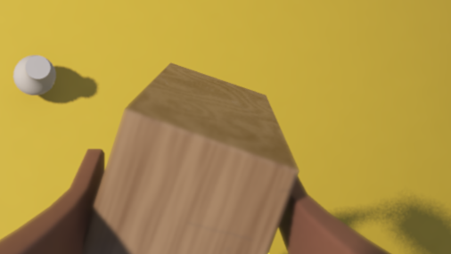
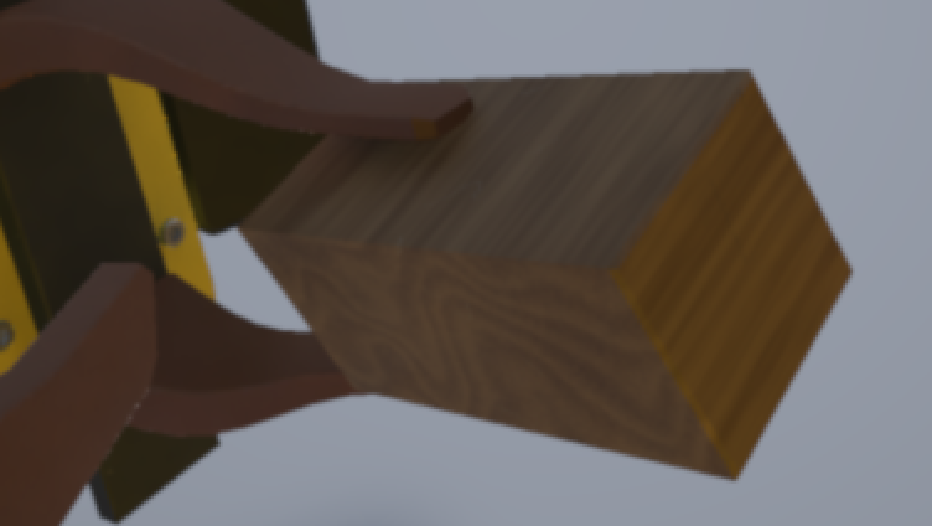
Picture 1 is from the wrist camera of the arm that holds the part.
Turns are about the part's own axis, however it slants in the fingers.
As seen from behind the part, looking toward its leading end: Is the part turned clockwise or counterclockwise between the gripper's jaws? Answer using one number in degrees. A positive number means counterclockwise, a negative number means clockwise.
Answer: -17

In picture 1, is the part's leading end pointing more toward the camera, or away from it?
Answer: Away

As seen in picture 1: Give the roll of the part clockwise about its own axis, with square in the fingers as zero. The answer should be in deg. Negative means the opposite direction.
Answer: 17
